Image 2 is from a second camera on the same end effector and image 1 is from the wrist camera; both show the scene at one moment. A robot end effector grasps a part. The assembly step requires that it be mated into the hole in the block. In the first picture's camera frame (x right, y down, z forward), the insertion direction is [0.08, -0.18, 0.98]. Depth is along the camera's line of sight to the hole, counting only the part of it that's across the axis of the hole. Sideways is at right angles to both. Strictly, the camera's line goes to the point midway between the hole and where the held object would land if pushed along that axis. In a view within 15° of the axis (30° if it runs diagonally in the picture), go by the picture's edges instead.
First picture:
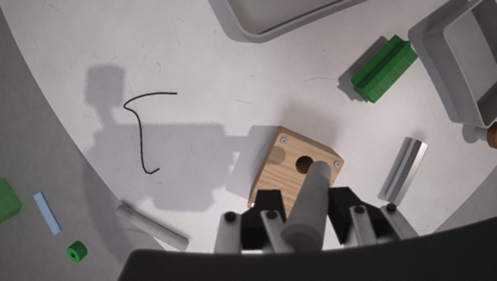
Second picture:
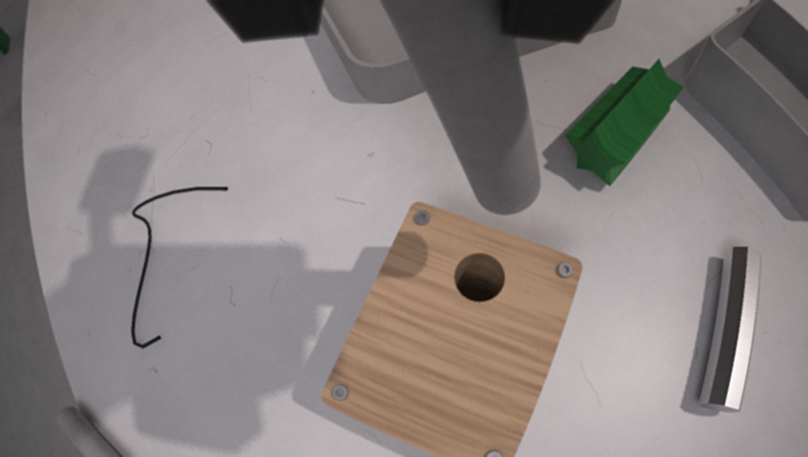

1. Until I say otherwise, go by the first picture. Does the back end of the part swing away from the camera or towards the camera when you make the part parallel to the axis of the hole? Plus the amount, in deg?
away, 8°
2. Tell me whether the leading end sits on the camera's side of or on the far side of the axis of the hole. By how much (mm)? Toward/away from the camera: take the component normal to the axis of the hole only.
camera's side, 4.7 mm
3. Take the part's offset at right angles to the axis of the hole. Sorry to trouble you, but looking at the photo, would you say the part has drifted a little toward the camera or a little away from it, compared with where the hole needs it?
toward
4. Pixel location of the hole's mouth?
(304, 164)
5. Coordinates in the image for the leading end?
(320, 171)
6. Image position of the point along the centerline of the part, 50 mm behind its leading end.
(313, 198)
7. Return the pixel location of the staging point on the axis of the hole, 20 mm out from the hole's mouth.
(308, 172)
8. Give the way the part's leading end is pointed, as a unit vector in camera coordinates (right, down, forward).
[0.33, -0.15, 0.93]
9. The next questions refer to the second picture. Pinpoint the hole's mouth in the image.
(479, 277)
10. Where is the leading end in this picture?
(508, 188)
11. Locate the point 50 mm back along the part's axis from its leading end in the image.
(448, 6)
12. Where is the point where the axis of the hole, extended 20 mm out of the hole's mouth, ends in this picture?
(484, 255)
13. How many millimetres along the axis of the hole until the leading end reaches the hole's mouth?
42.6 mm
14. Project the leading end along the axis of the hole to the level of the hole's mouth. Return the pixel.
(492, 252)
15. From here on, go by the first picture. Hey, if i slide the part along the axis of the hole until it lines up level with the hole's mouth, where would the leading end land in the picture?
(310, 155)
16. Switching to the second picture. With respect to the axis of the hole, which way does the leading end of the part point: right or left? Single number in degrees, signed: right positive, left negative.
14
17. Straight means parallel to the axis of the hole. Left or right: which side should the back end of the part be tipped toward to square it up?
Right
